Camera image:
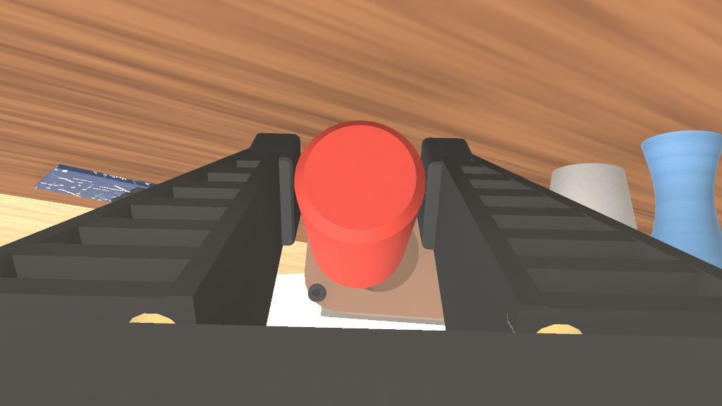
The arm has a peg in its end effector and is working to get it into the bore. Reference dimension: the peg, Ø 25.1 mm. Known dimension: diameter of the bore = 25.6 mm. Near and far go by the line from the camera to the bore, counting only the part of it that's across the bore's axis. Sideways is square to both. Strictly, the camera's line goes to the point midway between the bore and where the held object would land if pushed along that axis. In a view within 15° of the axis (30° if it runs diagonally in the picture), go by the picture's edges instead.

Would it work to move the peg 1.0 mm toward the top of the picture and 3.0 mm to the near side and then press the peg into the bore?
No. That move goes the wrong way. Swing the peg's tail end 13° toward the bottom of the picture and 12° to the far side, pivoting on its tip. Shift the peg 1.0 mm toward the top of the picture and 3.0 mm to the far side. Then slide it straight in.
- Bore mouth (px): [380, 252]
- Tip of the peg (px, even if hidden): [358, 243]
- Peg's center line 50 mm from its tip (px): [360, 176]
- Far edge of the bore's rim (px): [348, 233]
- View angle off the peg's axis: 15°
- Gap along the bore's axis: 31.0 mm
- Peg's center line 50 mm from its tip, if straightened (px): [281, 200]
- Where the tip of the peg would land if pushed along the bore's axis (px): [386, 259]
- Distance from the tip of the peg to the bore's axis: 3.2 mm
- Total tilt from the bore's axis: 18°
